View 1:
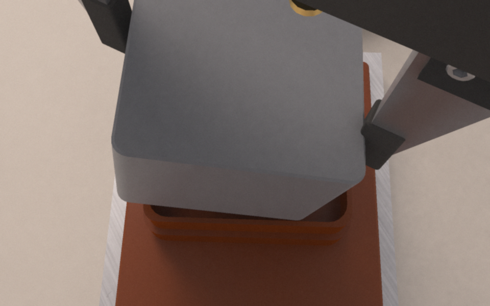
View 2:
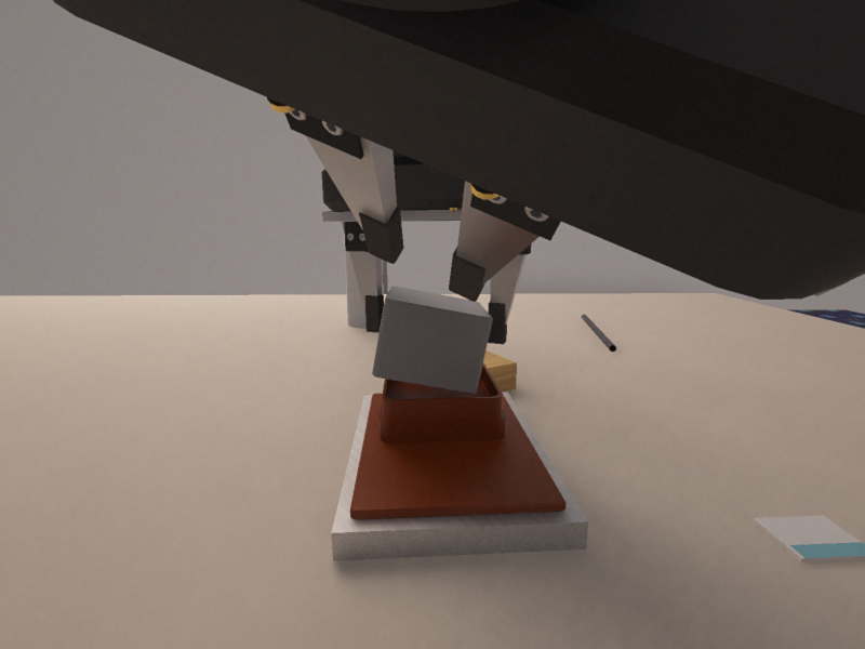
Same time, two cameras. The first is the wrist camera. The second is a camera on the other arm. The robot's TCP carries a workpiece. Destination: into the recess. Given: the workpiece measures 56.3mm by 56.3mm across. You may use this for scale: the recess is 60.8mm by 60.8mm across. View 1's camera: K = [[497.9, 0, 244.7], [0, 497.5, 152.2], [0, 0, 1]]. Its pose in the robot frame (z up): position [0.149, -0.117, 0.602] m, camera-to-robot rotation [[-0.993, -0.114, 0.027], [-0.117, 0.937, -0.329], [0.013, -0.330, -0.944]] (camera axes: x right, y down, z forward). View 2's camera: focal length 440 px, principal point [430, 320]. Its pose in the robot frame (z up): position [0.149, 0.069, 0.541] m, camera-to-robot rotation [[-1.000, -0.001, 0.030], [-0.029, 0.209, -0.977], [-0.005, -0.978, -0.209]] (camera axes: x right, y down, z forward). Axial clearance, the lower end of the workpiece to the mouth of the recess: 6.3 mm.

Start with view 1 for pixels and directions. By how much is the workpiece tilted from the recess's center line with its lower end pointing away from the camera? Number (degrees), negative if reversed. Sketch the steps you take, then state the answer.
Lower end at [221, 123]
30 mm back along its center line: [241, 78]
If it were straight, that would be at [218, 77]
The difference has a component of 0.1 px toward the camera
At about 3.53 px/mm, that's 0.1 / 3.53 = 0.0 mm
Its back end leans asin(0.0 / 30) = 0° that way
Answer: 0

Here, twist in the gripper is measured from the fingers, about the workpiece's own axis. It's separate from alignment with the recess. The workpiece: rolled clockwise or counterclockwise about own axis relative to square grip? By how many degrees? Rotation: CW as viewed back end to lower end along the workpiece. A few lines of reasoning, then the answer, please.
Across its lower end, its midline runs from [131, 110] to [306, 134]
Square in the fingers, that would run from [143, 79] to [299, 166]
So it's rolled about 23° counterclockwise
Answer: Counterclockwise, 23°

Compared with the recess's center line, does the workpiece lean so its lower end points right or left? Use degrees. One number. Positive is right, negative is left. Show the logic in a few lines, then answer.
Lower end at [221, 123]
30 mm back along its center line: [241, 78]
If it were straight, that would be at [218, 77]
The difference has a component of 23.1 px right
At about 3.95 px/mm, that's 23.1 / 3.95 = 5.8 mm
Its back end leans asin(5.8 / 30) = 11° that way, so its lower end points left
Answer: -11

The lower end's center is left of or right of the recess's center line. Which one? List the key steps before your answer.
Lower end at [221, 123], recess at [250, 126]
Gap along the axis ≈ 6.3 mm
Pushed straight in, it lands at [222, 130]
Its miss has a component of 27.9 px left
Scale that way ≈ 3.11 px/mm
Offset = 27.9 / 3.11 = 9.0 mm
Answer: Left

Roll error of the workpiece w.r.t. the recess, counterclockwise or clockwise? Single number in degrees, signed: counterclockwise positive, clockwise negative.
-2

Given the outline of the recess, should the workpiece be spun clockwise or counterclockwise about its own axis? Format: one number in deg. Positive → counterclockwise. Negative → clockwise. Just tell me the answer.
2

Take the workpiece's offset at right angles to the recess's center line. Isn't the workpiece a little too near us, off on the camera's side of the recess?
Yes

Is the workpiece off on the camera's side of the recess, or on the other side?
the camera's side
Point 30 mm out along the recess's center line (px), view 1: [252, 83]
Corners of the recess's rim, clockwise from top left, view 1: [163, 41], [341, 47], [348, 222], [146, 216]
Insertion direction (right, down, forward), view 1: [-0.01, 0.33, 0.94]
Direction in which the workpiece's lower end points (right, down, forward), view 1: [-0.21, 0.33, 0.92]
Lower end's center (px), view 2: [423, 369]
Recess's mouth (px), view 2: [438, 378]
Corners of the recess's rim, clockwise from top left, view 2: [389, 363], [481, 361], [500, 396], [385, 399]
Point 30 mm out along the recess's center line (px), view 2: [438, 329]
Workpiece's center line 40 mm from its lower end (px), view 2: [437, 303]
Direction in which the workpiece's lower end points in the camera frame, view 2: [-0.19, 0.96, 0.19]
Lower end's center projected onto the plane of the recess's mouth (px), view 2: [424, 379]
